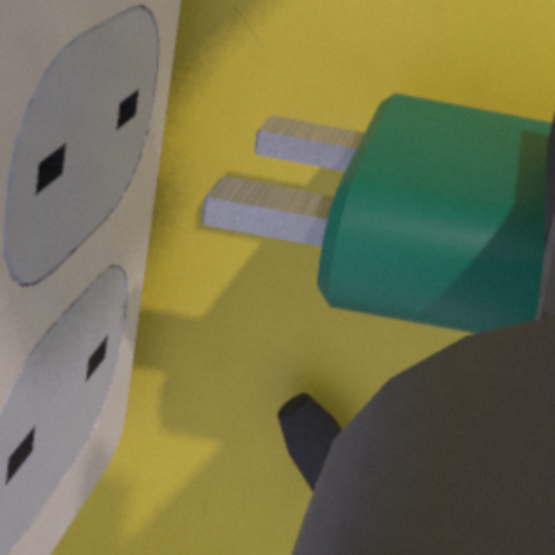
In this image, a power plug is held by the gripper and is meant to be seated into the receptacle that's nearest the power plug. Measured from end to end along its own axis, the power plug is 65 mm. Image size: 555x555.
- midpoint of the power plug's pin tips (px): (237, 164)
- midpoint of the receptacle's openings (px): (92, 136)
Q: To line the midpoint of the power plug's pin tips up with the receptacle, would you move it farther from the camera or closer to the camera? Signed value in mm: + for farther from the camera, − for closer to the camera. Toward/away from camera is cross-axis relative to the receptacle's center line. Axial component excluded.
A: -5.4
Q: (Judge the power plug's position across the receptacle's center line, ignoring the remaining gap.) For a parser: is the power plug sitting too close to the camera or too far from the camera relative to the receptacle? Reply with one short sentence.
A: It is too far from the camera.
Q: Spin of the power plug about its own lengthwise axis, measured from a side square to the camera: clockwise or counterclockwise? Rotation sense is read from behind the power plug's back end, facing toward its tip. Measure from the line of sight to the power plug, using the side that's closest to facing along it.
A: counterclockwise
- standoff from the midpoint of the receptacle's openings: 18.7 mm
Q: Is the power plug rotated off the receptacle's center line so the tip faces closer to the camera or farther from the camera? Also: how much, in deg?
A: 0°
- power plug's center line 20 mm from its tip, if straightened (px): (374, 192)
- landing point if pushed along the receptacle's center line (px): (107, 137)
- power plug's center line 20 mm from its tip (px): (375, 189)
